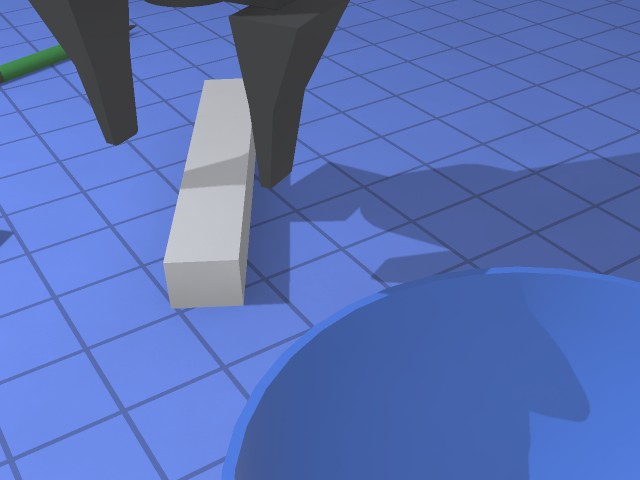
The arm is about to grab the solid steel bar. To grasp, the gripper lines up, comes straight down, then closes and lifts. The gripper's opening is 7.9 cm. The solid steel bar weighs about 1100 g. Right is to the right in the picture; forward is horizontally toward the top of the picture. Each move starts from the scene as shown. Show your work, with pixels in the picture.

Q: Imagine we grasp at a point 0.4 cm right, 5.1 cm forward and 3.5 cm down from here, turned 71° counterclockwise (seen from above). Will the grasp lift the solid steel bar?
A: Open fingertips: (157, 199) and (285, 146)
Their height above the table: 1.4 cm
Way in: clear.
The fingers overlap it by 0.9 cm from their tips.
They meet a corner or a slope.
That's too steep for friction to hold.
Answer: No

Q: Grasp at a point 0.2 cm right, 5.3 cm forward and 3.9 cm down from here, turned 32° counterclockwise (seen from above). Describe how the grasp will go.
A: Open fingertips: (145, 179) and (299, 172)
Their height above the table: 1.0 cm
Way in: clear.
The fingers overlap it by 1.4 cm from their tips.
Width at the pads: 3.0 cm
Once gripped, the pads press on it head-on.
Weight: about 1100 g
Center of mass: (220, 173), 0.1 cm horizontally from the middle of where it's gripped
The pads can hold that.
Answer: It's held firmly, and lifts cleanly.

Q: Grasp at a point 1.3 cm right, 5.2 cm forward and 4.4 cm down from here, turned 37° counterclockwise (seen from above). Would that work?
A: Open fingertips: (165, 192) and (320, 179)
Their height above the table: 0.5 cm
Way in: clear.
The fingers overlap it by 1.9 cm from their tips.
Width at the pads: 3.0 cm
Once gripped, the pads press on it head-on.
Weight: about 1100 g
Center of mass: (220, 173), 0.3 cm horizontally from the middle of where it's gripped
The pads can hold that.
Answer: Yes.
